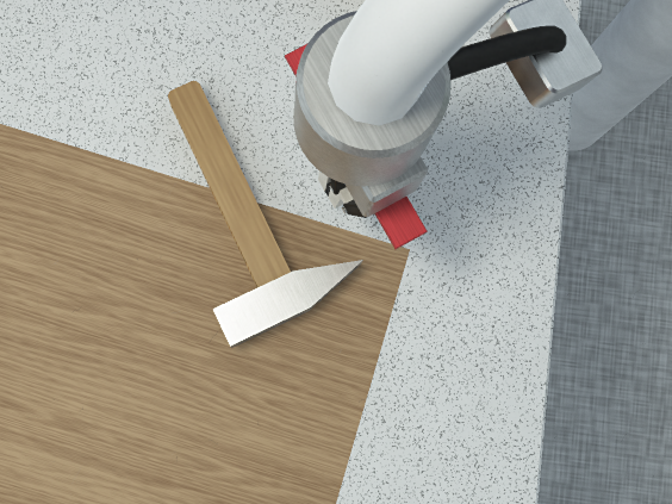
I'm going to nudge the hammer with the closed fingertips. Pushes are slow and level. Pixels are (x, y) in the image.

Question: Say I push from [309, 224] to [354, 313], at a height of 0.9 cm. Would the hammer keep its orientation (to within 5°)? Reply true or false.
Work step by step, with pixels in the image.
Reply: In the image, it goes mostly down.
The center of mass is at [274, 291].
The push's line passes right of the center of mass.
Pushing down, right of the center of mass, turns it clockwise.
Answer: false
